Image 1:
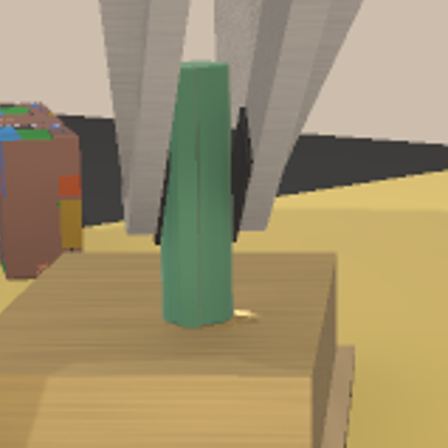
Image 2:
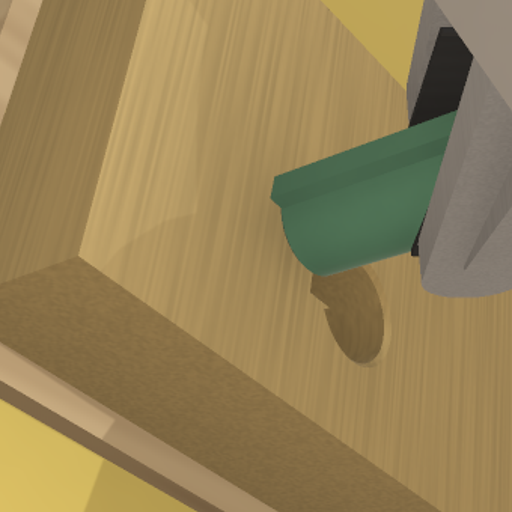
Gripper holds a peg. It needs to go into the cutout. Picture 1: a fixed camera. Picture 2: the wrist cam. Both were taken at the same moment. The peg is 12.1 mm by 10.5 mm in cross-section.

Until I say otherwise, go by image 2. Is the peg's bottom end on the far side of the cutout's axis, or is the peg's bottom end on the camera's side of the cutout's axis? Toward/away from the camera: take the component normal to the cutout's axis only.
camera's side

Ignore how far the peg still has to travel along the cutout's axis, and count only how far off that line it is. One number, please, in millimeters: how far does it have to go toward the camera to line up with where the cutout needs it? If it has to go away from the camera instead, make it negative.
-8.3 mm

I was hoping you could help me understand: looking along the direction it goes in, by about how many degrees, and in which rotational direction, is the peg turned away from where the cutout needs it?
3° clockwise
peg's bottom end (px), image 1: [197, 318]
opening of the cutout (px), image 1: [220, 318]
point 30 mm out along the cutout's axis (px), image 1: [217, 121]
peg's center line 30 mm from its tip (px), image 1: [193, 112]
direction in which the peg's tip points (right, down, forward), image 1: [0.01, 0.96, 0.27]
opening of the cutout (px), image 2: [357, 307]
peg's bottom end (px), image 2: [310, 226]
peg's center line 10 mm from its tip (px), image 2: [394, 199]
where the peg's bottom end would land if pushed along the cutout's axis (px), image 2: [291, 233]
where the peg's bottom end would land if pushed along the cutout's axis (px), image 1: [198, 335]
